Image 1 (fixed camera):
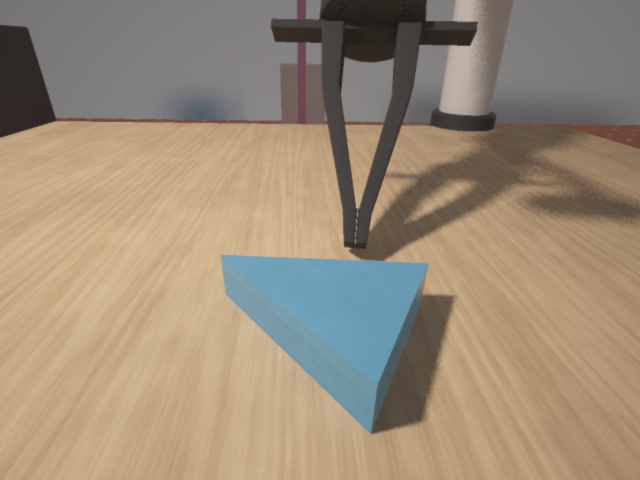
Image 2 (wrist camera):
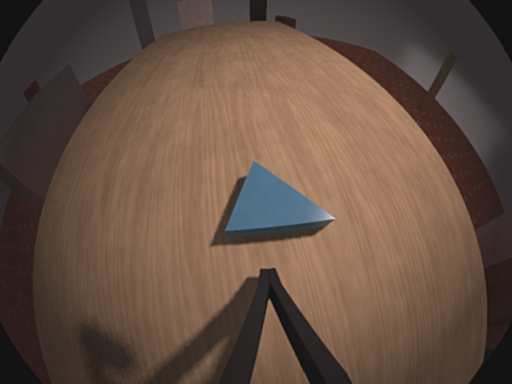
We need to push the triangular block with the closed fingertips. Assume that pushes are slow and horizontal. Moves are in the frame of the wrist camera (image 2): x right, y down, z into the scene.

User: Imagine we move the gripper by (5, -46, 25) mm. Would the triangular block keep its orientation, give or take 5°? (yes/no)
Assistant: yes

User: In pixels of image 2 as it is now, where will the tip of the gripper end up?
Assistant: (271, 213)

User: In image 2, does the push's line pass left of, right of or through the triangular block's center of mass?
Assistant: Through it
